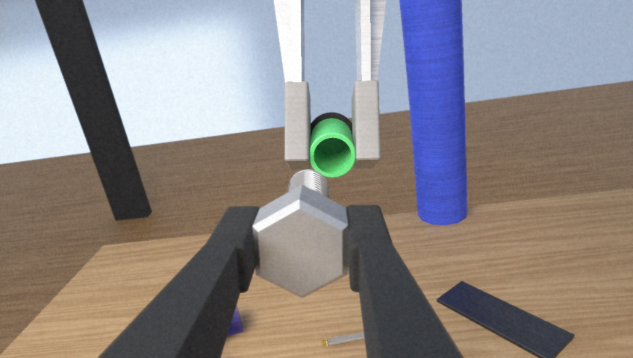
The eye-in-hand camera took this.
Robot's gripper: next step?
Swing the grasped screw's rear end 4 degrees further from the camera, pivoting on its tip. Move the grasped screw 7.3 mm to the right and 2.2 mm nearer to the camera. Then push it straight in.
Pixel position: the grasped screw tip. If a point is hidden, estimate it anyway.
[308, 188]
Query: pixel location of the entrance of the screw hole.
[332, 156]
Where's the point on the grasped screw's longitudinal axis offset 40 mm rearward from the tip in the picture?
[301, 249]
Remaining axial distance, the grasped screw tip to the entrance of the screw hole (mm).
24.5 mm
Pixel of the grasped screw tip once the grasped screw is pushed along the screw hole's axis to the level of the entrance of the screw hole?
[310, 161]
